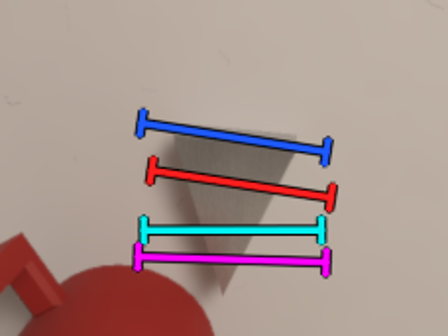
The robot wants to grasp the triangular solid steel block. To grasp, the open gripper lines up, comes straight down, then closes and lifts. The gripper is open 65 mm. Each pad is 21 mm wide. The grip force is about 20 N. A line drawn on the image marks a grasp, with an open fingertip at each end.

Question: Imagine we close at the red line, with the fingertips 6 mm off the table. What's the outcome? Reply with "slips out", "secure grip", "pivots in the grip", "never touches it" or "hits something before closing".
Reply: secure grip
